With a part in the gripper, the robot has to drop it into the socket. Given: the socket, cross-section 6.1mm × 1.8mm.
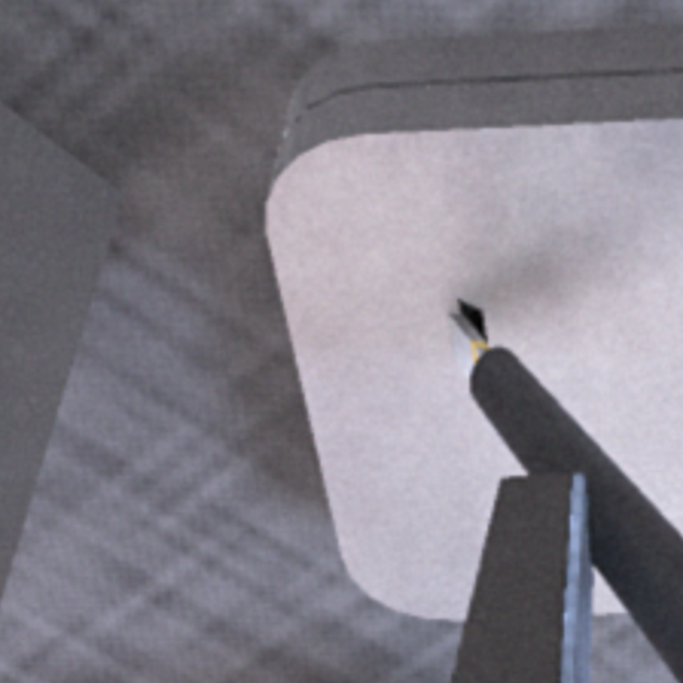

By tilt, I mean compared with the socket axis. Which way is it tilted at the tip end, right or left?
left

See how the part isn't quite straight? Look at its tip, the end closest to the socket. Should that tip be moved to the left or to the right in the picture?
Right

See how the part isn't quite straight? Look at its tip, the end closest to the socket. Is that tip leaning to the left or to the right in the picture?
Left

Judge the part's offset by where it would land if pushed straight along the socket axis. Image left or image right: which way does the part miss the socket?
Image left

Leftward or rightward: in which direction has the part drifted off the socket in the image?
Leftward

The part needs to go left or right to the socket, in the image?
Right

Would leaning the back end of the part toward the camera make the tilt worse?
Yes

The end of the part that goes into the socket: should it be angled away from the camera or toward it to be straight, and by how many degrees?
Toward the camera, 7°
